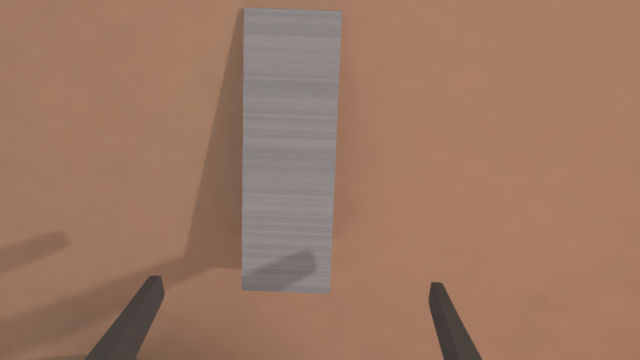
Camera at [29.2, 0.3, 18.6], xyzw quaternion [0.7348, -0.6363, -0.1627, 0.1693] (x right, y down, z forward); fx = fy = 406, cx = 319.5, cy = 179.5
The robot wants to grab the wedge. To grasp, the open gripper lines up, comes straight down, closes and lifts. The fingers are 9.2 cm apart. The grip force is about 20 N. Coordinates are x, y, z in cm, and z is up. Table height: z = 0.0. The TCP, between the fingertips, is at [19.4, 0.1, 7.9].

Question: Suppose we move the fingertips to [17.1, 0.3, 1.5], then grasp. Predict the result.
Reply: It's held firmly, and lifts cleanly.
